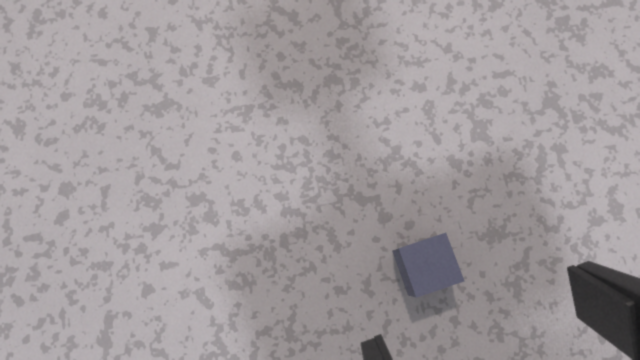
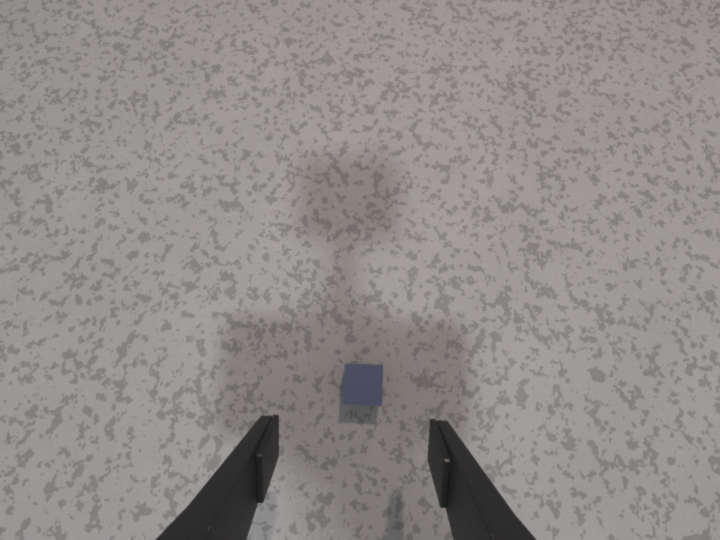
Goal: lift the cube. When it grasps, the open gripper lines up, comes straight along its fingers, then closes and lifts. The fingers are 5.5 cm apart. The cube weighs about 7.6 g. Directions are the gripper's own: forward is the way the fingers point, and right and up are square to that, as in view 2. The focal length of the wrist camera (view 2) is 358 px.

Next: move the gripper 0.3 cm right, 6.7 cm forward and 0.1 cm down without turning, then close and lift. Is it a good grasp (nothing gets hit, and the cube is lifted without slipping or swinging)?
Yes
